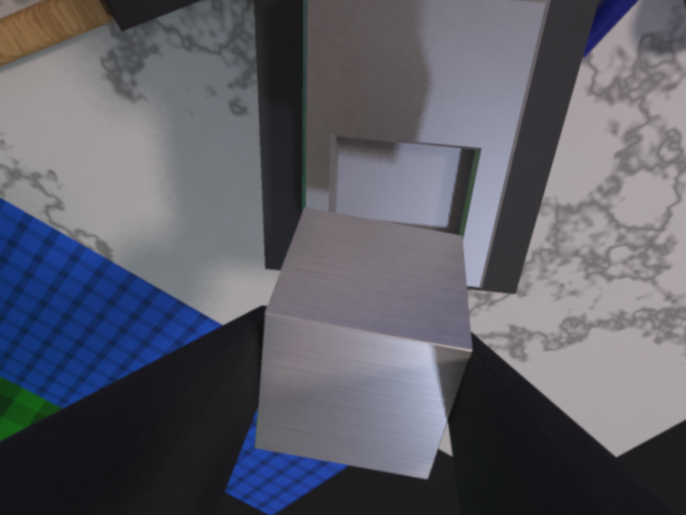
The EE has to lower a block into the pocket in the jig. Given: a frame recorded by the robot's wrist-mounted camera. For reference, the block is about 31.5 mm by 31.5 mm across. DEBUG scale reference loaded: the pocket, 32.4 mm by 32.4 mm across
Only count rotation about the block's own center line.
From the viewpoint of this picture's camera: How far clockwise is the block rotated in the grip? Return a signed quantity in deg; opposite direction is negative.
4
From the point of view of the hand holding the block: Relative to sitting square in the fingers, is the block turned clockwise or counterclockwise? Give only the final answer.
Clockwise
